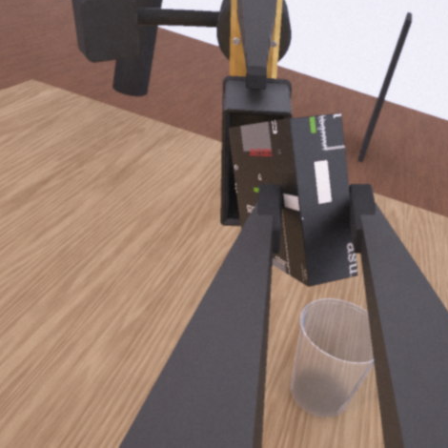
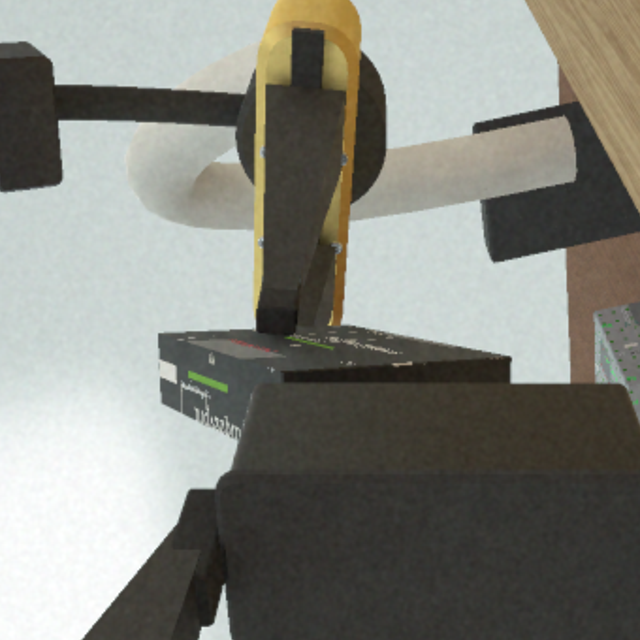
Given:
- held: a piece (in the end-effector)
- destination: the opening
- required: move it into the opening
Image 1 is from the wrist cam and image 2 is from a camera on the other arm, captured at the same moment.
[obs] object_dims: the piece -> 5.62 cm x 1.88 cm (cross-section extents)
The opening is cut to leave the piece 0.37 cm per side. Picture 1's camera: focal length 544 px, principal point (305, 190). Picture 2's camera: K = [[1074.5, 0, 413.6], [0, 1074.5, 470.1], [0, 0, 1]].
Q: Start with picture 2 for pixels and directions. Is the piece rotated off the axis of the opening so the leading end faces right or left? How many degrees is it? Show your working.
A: Leading end at (403, 407)
50 mm back along its center line: (305, 377)
If it were straight, that would be at (405, 314)
The difference has a component of 99.7 px left
At about 3.95 px/mm, that's 99.7 / 3.95 = 25.2 mm
Its rear end leans asin(25.2 / 50) = 30° that way, so its leading end points right
Answer: 30 deg right
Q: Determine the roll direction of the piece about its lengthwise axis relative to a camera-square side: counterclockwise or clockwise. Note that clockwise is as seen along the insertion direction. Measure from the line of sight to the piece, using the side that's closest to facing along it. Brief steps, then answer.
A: Across its leading end, its midline runs from (403, 450) to (403, 363)
Square to the camera, that would run from (390, 449) to (416, 365)
So it's rolled about 19° clockwise
Answer: clockwise
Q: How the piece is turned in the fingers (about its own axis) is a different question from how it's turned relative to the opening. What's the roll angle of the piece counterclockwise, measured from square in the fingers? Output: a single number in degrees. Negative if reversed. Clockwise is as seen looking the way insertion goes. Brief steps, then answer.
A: Across its leading end, its midline runs from (403, 450) to (403, 363)
Square in the fingers, that would run from (407, 449) to (399, 364)
So it's rolled about 7° counterclockwise
Answer: 7
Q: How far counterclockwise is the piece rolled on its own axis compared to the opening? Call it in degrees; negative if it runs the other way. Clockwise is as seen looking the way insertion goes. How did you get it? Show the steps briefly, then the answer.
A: Across its leading end, its midline runs from (403, 450) to (403, 363)
Matched to the opening, that would run from (406, 449) to (400, 364)
So it's rolled about 6° counterclockwise
Answer: 6
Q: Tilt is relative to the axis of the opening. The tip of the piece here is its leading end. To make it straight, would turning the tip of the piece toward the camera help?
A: No
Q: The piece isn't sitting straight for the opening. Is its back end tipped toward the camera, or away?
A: Away
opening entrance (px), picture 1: (254, 172)
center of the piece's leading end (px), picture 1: (255, 185)
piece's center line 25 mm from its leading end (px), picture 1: (271, 188)
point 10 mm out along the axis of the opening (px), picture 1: (254, 183)
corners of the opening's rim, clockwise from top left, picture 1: (229, 115), (284, 118), (275, 222), (227, 221)
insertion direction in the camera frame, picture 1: [-0.07, -0.57, 0.82]
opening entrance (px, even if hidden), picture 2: (439, 458)
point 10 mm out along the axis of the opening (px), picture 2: (438, 433)
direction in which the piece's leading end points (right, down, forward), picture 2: [0.50, 0.20, -0.84]
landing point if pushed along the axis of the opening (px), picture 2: (402, 459)
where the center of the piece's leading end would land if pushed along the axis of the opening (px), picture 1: (255, 161)
